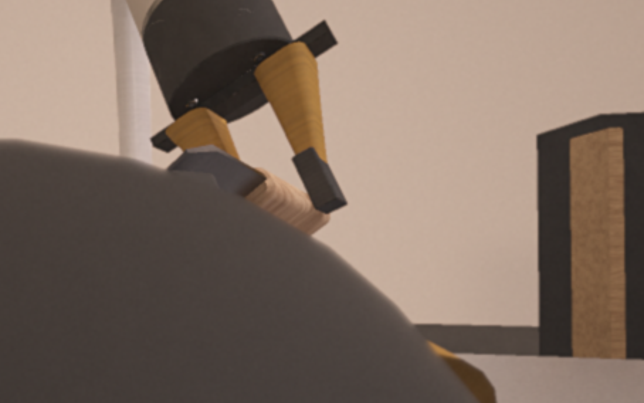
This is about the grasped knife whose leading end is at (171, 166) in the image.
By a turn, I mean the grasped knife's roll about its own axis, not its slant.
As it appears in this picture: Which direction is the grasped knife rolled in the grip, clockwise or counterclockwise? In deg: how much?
Counterclockwise, 13 degrees

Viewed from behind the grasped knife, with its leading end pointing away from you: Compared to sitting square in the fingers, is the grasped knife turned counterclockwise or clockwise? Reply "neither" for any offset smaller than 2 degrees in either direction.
Clockwise
